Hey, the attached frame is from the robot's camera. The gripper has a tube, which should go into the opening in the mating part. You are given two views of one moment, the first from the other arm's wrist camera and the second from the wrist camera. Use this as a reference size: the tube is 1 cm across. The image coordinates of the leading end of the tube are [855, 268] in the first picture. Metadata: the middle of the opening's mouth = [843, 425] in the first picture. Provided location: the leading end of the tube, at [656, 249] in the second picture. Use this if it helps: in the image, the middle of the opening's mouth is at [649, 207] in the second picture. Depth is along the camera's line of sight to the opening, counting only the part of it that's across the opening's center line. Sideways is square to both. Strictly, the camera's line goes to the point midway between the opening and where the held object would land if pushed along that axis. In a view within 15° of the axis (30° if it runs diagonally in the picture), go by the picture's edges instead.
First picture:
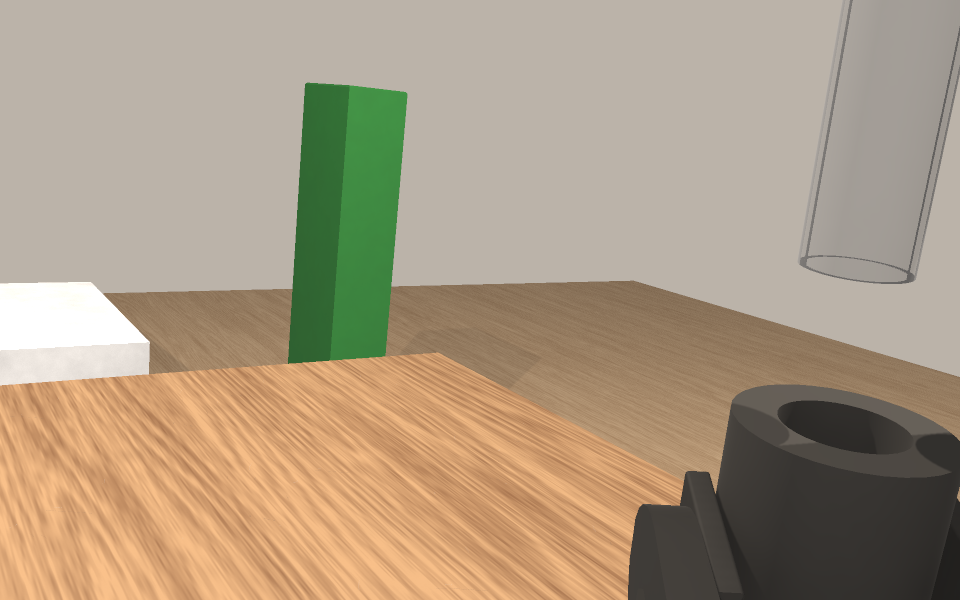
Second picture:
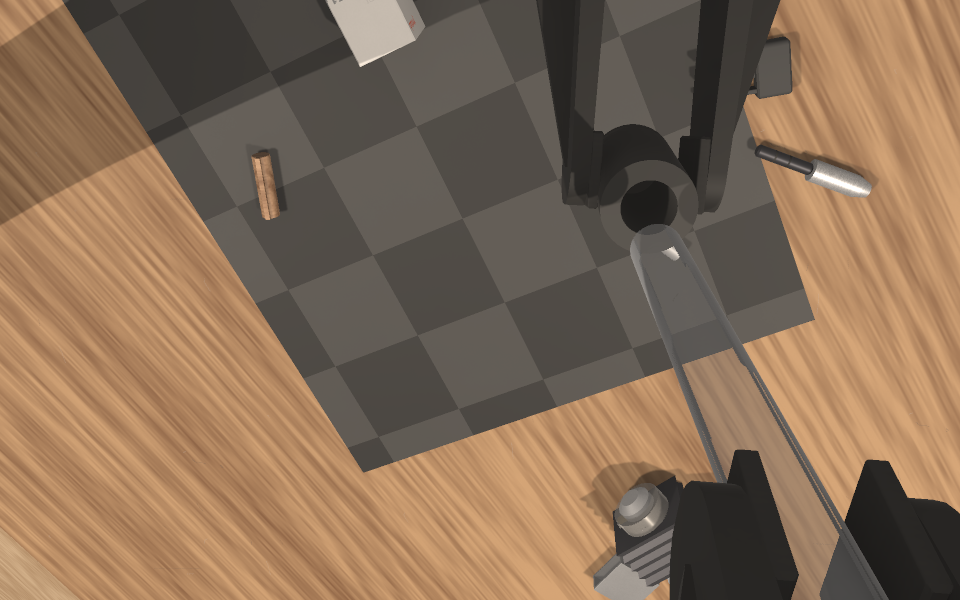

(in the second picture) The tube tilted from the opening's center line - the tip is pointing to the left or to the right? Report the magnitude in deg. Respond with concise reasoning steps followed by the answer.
Tip at [656, 249]
50 mm back along its center line: [713, 368]
If it were straight, that would be at [705, 372]
The difference has a component of 8.2 px to the right
At about 7.46 px/mm, that's 8.2 / 7.46 = 1.1 mm
Its back end leans asin(1.1 / 50) = 1° that way, so its tip points to the left
Answer: left, 1 deg
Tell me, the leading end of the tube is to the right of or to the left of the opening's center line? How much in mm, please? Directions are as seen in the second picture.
left, 1.7 mm
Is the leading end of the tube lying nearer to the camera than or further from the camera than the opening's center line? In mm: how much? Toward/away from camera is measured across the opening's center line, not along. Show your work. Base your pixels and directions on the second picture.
The second picture: tip at [656, 249], opening at [649, 207]
The first picture: tip at [855, 268], opening at [843, 425]
Let g be the gap along the axis, d the offset away from the second picture's camera, and s the offset to the right in the second picture
s ≈ -1.7 mm
In the second picture it looks 7.7 mm out along the axis: 0.32 g + 0.95 d + 0.01 s = 7.7
In the first picture it looks 13.9 mm out along the axis: 0.94 g + 0.21 d - 0.27 s = 13.9
Solving: g = 13.5 mm, d = 3.6 mm
Answer: further, 3.6 mm
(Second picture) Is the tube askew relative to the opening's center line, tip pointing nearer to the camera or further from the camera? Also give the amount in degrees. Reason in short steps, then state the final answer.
If it were straight, the tube would be seen about 21° from end-on
It's seen about 21° from end-on
Its back end leans 21 - 21 = 0°
Answer: 0 deg
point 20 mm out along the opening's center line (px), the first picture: [890, 205]
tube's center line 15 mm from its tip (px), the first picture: [888, 98]
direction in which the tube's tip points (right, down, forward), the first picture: [-0.06, 0.96, 0.29]
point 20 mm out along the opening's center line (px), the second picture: [663, 240]
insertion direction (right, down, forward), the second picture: [0.05, -0.39, 0.92]
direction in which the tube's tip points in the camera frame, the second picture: [0.03, -0.38, 0.92]
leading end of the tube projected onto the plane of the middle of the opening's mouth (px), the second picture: [647, 226]
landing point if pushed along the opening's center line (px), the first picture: [826, 408]
